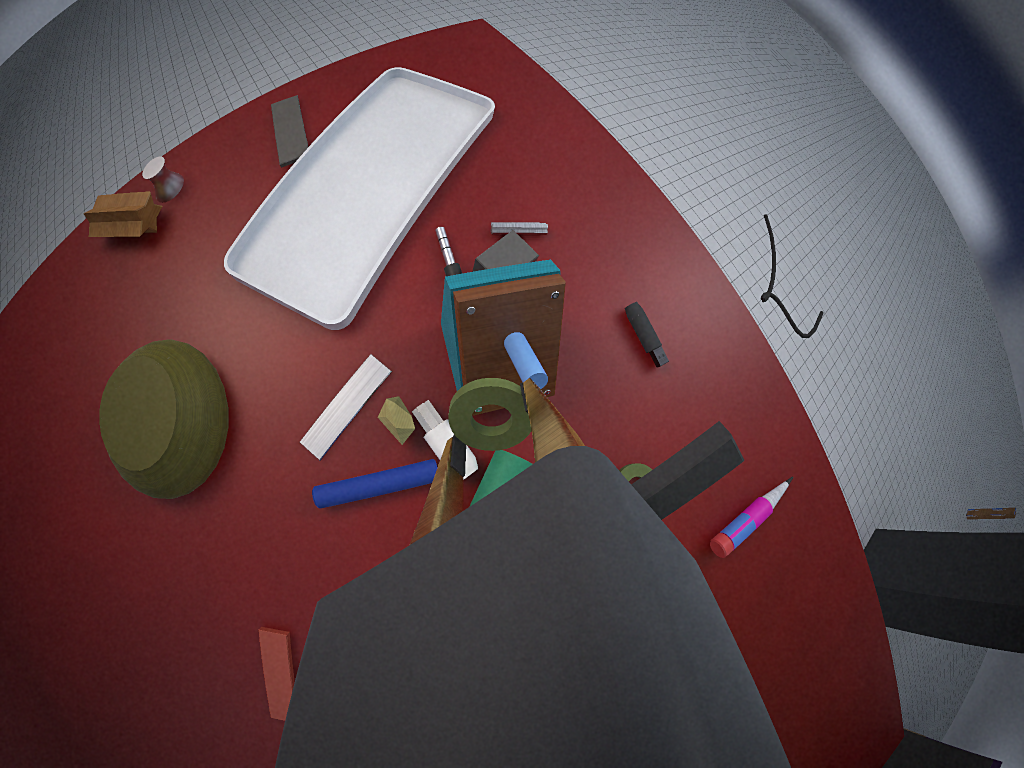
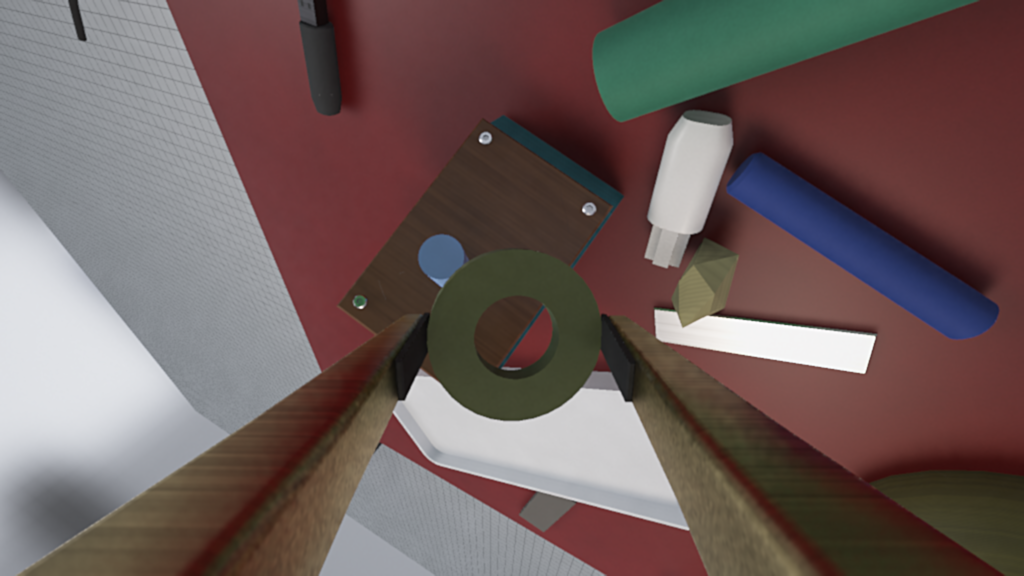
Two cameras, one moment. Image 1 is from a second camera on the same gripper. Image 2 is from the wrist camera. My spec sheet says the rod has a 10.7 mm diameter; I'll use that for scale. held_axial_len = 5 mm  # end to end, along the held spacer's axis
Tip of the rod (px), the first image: (536, 382)
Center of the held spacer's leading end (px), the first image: (491, 411)
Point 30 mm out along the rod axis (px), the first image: (564, 434)
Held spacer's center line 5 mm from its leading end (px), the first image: (491, 420)
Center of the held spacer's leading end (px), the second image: (512, 331)
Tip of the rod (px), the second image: (441, 256)
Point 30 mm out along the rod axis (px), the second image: (410, 218)
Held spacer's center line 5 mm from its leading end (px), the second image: (516, 337)
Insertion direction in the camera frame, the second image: [0.01, 0.13, 0.99]
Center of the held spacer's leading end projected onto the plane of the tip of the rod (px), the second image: (513, 333)
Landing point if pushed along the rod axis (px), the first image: (481, 387)
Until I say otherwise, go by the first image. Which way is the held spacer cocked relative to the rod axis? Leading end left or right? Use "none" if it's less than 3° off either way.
Right
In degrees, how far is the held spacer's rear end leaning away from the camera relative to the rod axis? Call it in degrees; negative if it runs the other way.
-13
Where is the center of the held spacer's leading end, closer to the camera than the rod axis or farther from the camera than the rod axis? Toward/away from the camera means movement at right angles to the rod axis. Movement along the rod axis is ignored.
Closer
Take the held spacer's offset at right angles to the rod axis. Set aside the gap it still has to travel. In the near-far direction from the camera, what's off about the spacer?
It's too near the camera.
